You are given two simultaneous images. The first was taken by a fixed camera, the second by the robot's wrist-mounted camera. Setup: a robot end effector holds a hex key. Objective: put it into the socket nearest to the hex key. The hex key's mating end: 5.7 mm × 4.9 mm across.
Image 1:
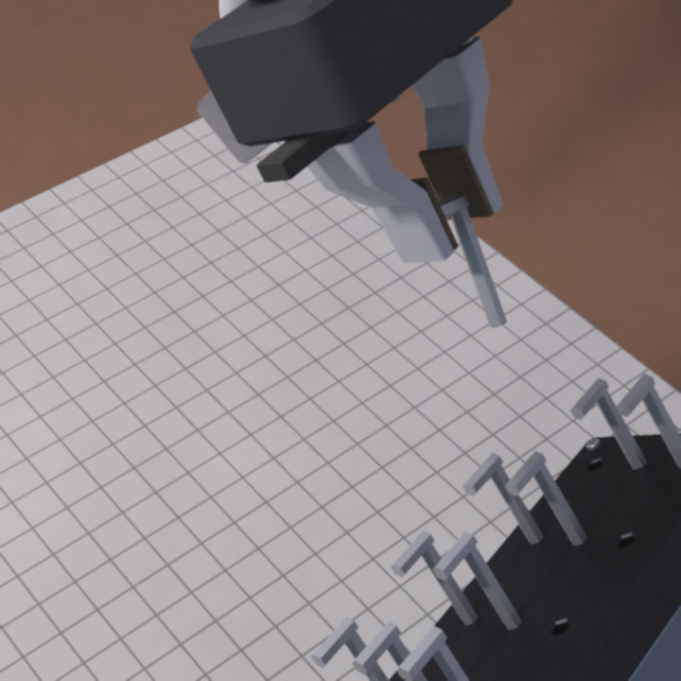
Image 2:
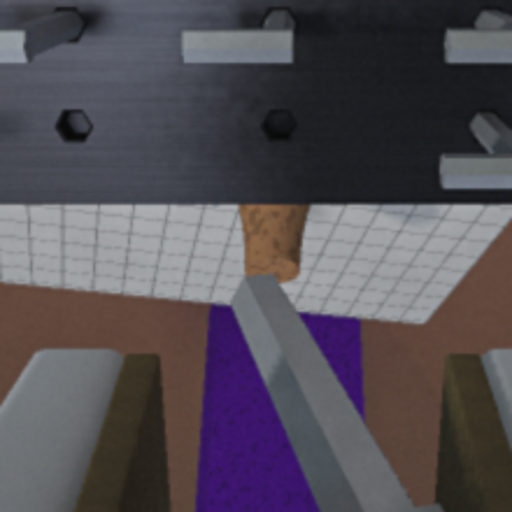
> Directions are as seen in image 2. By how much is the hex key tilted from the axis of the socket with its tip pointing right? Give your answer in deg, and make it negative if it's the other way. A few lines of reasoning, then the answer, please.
Tip at [258, 297]
30 mm back along its center line: [350, 475]
If it were straight, that would be at [233, 494]
The difference has a component of 116.6 px right
At about 15.7 px/mm, that's 116.6 / 15.7 = 7.4 mm
Its tail end leans asin(7.4 / 30) = 14° that way, so its tip points left
Answer: -14
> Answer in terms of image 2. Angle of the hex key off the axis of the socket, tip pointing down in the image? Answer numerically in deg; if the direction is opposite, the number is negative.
1
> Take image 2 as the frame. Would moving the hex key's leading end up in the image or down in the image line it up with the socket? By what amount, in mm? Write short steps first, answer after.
Tip at [258, 297], socket at [279, 126]
Gap along the axis ≈ 84.3 mm
Pushed straight in, it lands at [280, 117]
Its miss has a component of 8.9 px up in the image
Scale that way ≈ 5.01 px/mm
Offset = 8.9 / 5.01 = 1.8 mm
Answer: 1.8 mm down
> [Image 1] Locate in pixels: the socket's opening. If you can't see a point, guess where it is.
[625, 540]
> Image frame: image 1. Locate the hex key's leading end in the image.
[498, 325]
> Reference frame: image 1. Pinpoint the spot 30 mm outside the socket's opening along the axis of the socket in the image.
[583, 466]
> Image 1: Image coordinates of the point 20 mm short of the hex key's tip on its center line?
[476, 263]
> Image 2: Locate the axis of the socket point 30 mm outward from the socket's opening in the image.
[274, 167]
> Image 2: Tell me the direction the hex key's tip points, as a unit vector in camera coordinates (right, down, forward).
[-0.25, -0.20, 0.95]
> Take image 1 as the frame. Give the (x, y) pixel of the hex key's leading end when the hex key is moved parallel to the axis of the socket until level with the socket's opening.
[621, 540]
